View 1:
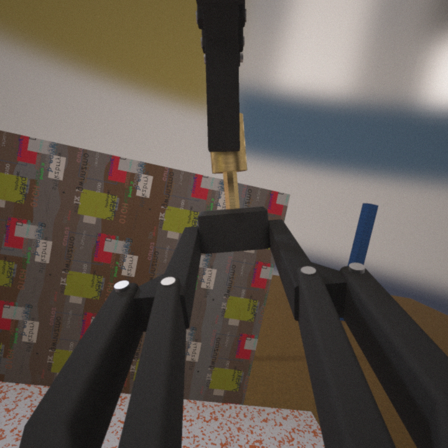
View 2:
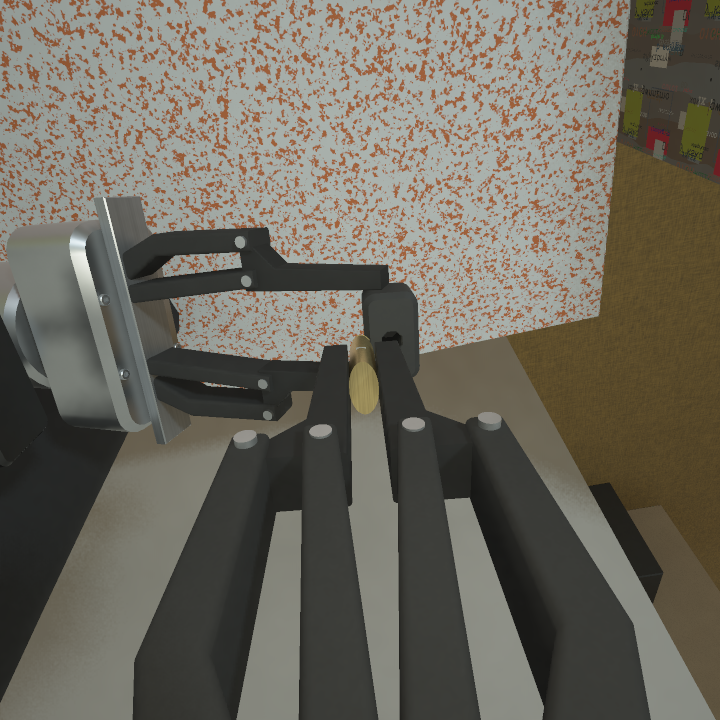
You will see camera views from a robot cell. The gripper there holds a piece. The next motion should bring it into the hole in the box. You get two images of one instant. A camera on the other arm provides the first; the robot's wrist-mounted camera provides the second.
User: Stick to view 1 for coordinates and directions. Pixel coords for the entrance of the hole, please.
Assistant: (233, 208)
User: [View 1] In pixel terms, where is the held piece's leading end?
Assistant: (232, 208)
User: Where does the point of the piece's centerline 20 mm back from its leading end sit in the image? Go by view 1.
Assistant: (229, 165)
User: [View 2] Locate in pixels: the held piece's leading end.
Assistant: (361, 342)
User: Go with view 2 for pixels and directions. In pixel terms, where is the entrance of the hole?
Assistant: (392, 341)
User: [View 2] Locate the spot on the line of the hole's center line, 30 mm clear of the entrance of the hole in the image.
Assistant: (400, 370)
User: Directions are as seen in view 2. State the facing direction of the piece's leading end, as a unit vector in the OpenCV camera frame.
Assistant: [-0.02, -0.34, 0.94]
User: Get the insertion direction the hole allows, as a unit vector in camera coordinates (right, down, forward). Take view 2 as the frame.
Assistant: [-0.02, -0.34, 0.94]
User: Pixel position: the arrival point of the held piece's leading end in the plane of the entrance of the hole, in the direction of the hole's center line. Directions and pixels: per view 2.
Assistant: (361, 342)
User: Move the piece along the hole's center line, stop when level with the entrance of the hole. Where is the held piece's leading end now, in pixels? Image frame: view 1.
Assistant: (232, 209)
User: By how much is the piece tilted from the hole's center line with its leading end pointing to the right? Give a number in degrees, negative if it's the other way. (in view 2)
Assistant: 0
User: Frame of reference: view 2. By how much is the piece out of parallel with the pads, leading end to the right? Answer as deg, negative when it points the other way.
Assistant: 0
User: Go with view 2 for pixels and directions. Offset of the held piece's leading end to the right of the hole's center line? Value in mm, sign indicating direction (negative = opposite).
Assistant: -11.4
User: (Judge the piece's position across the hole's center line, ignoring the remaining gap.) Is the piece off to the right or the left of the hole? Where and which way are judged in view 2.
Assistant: It's off to the left.
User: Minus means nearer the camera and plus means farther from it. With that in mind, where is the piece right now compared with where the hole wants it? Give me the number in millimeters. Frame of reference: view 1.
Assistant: -11.5 mm
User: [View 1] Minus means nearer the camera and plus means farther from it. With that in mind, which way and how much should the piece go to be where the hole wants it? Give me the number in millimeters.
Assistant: +11.5 mm
